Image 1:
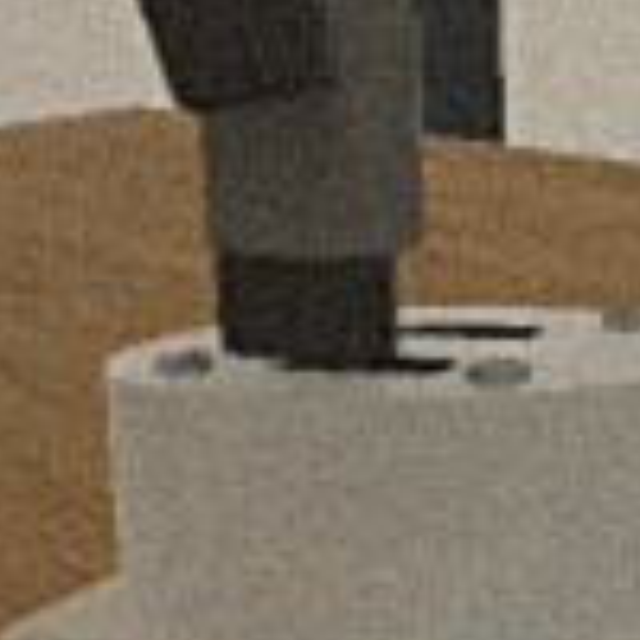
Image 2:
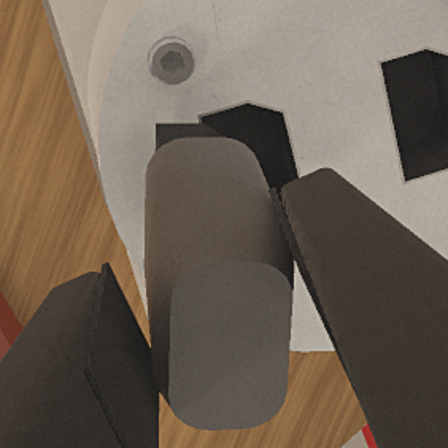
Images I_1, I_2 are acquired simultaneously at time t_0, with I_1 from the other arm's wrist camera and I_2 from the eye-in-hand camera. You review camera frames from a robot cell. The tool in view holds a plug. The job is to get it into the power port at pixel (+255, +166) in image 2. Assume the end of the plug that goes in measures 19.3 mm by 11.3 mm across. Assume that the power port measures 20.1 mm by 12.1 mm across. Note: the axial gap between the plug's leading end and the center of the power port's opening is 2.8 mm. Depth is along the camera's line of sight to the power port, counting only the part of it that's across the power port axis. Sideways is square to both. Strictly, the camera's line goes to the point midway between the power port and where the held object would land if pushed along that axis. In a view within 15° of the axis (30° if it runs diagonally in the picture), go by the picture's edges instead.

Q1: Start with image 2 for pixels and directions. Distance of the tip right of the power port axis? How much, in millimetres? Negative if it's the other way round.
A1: -9.4
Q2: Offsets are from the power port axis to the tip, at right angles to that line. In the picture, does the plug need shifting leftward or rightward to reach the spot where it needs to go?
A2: It needs shifting rightward.
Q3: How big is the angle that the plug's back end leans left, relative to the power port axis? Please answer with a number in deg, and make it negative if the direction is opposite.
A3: 4.3
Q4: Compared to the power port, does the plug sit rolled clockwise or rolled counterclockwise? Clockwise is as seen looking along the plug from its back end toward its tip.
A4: Clockwise
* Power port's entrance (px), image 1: [371, 364]
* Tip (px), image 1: [320, 352]
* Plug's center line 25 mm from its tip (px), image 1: [308, 125]
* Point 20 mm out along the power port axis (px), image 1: [367, 189]
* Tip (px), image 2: [193, 184]
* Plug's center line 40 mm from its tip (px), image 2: [227, 338]
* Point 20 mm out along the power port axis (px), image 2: [289, 221]
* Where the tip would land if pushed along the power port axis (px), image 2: [190, 176]
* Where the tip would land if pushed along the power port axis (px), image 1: [321, 378]
